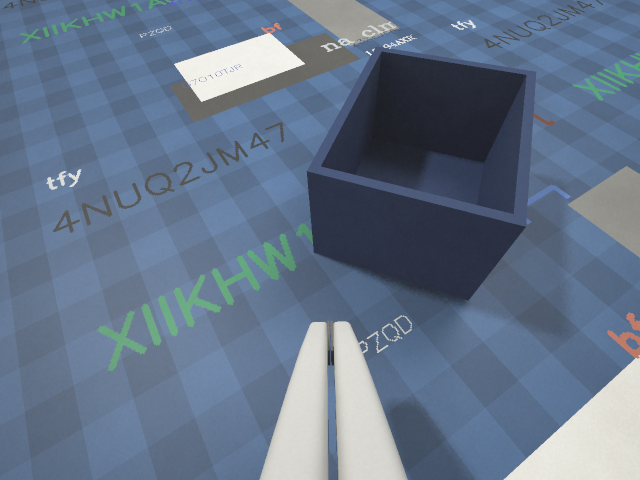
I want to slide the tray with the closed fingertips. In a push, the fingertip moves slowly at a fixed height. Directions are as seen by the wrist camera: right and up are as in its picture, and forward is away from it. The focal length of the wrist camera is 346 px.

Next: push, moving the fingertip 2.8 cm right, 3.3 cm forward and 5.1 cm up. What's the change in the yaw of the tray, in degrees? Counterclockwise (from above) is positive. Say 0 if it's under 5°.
0

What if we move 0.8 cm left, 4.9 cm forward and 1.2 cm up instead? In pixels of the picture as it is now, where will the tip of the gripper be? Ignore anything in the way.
[309, 273]

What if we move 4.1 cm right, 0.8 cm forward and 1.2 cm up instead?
[452, 284]
